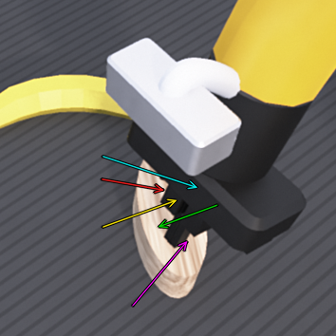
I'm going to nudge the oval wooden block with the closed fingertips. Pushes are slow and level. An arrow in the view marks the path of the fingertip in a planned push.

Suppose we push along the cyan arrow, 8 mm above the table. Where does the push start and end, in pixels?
From (102, 156) to (196, 187)

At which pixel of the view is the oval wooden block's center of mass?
(167, 221)

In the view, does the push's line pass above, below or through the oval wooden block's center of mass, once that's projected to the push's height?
Above it

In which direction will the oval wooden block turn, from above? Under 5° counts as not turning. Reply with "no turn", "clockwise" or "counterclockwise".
clockwise
